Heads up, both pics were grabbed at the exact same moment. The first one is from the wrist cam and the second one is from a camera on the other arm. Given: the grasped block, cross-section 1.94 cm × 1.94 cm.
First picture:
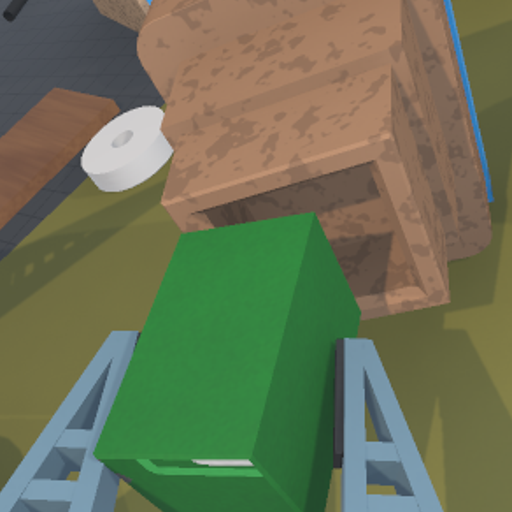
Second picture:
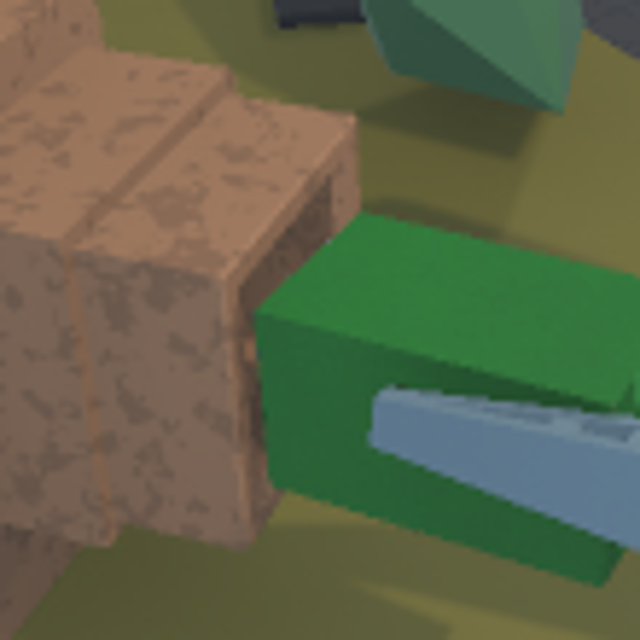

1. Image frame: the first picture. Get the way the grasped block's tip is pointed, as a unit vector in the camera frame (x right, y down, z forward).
[0.20, -0.82, 0.53]
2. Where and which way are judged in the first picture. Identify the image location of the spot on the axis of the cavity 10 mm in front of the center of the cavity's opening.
[309, 312]
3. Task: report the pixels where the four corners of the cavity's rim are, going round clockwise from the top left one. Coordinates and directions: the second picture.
[344, 171], [352, 360], [263, 493], [246, 292]
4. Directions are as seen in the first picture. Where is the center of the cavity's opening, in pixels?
[314, 257]
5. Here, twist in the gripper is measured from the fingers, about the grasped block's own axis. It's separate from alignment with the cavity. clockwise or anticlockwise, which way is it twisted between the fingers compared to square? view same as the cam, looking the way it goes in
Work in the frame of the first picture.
anticlockwise
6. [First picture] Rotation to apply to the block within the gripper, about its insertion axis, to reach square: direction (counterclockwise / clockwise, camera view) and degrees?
clockwise, 22°
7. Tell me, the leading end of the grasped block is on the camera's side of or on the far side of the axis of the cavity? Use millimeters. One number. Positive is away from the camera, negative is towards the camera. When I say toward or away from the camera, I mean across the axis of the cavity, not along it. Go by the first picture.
0.4
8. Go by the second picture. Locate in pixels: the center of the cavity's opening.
[304, 329]
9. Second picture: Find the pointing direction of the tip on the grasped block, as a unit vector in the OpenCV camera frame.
[-0.89, -0.23, 0.39]
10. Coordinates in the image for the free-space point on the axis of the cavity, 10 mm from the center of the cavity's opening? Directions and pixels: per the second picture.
[400, 348]
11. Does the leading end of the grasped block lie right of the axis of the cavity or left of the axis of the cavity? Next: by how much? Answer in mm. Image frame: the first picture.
Left, 5.3 mm
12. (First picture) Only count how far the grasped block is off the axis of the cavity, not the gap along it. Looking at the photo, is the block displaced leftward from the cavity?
Yes
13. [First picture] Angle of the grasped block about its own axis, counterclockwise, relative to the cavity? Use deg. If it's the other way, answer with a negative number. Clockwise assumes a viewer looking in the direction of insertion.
-1
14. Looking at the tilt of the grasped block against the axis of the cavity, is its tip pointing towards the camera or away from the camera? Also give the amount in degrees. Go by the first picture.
Towards, 2°
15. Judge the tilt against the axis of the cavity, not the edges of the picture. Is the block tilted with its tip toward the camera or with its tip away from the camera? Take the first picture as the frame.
It's tilted 2° with its tip toward the camera.
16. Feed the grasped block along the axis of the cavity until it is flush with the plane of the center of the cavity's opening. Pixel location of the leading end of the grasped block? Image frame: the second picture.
[283, 340]
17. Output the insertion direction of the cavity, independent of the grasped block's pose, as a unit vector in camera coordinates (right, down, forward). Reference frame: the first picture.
[0.08, -0.82, 0.57]
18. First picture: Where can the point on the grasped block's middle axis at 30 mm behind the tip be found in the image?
[219, 467]
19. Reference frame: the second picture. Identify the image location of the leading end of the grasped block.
[312, 346]
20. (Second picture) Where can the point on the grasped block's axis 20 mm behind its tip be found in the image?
[504, 398]
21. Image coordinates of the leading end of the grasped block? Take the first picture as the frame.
[274, 272]
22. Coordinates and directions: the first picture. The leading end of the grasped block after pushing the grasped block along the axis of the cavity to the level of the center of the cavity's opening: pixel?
[276, 256]
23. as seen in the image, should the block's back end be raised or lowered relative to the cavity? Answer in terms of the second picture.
it should be raised.
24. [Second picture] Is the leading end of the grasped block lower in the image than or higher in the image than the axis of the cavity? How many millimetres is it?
Lower, 1.4 mm
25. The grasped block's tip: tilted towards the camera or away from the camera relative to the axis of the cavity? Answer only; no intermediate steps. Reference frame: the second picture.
Away
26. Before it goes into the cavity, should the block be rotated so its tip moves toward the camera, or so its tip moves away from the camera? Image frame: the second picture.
It should be rotated so its tip moves toward the camera.
